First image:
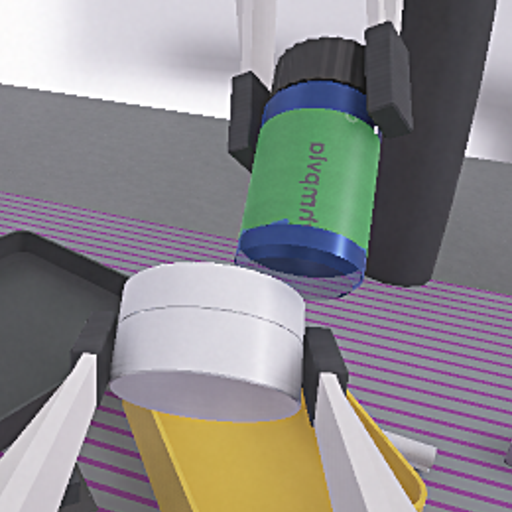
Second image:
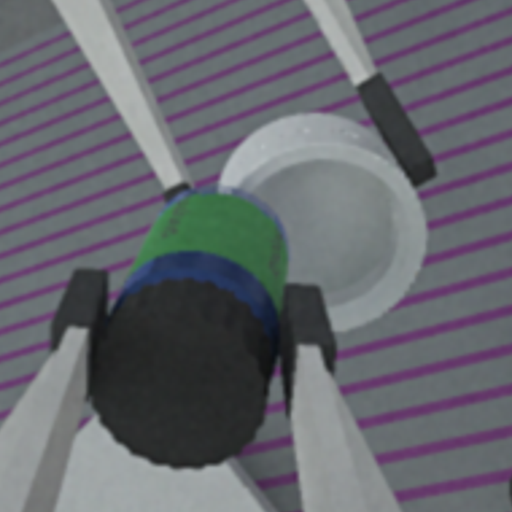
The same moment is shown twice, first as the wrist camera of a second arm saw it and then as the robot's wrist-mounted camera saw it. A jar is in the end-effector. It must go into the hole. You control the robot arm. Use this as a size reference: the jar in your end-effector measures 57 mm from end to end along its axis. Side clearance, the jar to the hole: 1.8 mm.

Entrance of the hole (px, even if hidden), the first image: [213, 300]
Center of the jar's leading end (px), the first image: [296, 280]
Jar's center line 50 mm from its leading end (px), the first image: [325, 96]
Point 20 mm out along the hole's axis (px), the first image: [220, 226]
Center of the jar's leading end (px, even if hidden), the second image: [219, 247]
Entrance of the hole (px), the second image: [320, 242]
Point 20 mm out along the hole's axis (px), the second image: [331, 283]
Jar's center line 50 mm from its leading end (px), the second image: [182, 370]
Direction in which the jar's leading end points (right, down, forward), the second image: [0.21, -0.34, 0.92]
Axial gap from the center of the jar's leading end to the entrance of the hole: 2.9 mm
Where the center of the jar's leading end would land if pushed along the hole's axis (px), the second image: [219, 241]
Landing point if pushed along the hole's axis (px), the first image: [295, 291]

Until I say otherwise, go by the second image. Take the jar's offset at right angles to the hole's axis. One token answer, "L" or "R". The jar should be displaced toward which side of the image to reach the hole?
R

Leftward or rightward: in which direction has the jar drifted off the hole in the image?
Leftward

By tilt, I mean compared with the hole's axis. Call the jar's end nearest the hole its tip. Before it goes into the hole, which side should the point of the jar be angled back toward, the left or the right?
It should be angled back toward the left.

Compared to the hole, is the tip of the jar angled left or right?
Right.

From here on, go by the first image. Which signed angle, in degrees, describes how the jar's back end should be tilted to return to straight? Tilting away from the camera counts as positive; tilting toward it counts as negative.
+3°

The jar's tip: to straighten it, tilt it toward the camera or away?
Toward, by 3°.

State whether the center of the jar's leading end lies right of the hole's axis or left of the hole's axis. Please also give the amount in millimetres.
Right, 18.5 mm
